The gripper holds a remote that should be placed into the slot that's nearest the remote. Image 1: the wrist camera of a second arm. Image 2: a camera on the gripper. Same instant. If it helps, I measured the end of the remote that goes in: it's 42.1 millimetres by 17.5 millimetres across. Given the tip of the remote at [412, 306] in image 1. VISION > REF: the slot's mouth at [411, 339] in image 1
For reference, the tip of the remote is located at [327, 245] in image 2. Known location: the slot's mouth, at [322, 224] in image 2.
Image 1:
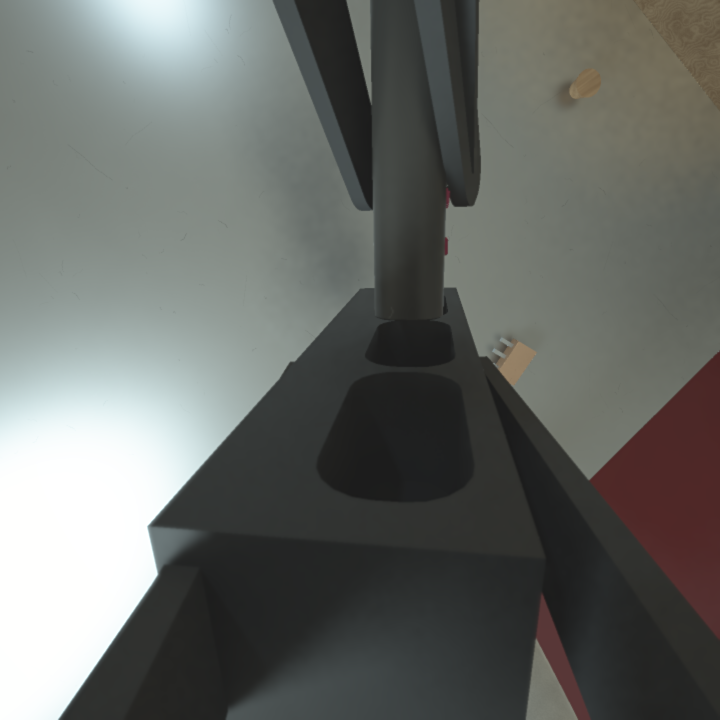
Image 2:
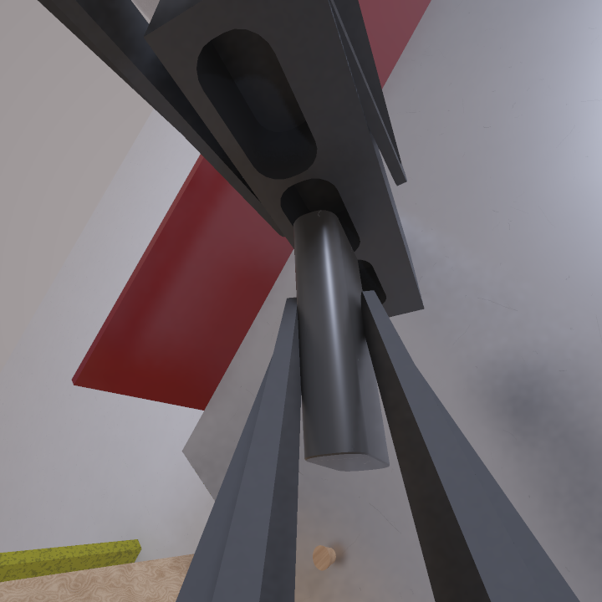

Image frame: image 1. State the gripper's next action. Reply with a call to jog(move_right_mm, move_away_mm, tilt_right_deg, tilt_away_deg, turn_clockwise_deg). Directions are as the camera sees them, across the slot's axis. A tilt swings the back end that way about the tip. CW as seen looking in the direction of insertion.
jog(0.0, -3.7, 0, -2, -2)
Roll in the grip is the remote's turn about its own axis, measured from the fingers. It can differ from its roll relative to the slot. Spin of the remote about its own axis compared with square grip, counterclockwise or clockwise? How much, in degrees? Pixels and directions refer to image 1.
16.7 degrees counterclockwise
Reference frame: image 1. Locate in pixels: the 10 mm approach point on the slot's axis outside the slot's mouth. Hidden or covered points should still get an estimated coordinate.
[411, 304]
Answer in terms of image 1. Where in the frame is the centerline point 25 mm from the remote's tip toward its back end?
[412, 215]
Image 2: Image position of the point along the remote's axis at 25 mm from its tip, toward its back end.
[333, 297]
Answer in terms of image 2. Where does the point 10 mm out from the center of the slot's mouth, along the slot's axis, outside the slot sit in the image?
[324, 242]
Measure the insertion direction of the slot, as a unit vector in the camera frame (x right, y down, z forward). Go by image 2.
[-0.04, -0.84, 0.54]
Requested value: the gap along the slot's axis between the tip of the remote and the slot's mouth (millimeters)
8.7
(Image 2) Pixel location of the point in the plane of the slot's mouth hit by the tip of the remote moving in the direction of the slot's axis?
[326, 230]
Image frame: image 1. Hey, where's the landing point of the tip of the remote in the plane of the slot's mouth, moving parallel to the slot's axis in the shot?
[411, 335]
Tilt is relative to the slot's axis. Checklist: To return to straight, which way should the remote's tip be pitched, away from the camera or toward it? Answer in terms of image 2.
The tip should be pitched 2.2° away from the camera.
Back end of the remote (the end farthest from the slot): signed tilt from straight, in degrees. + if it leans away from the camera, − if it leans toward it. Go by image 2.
2.2°
